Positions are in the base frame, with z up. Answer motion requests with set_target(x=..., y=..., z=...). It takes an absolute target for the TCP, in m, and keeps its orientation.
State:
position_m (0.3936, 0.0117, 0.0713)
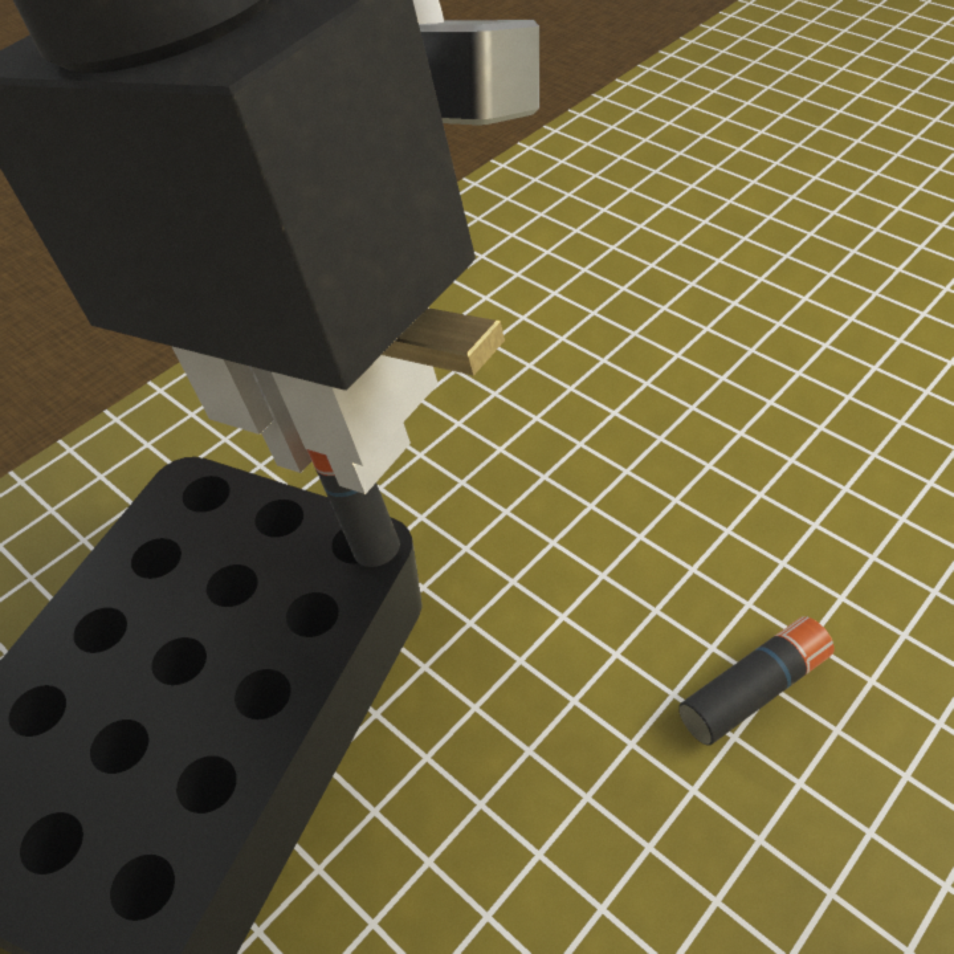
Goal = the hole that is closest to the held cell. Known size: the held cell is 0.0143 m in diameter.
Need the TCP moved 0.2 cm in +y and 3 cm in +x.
set_target(x=0.4236, y=0.0137, z=0.0713)

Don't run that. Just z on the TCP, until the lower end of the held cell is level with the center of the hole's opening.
set_target(x=0.3936, y=0.0117, z=0.0699)
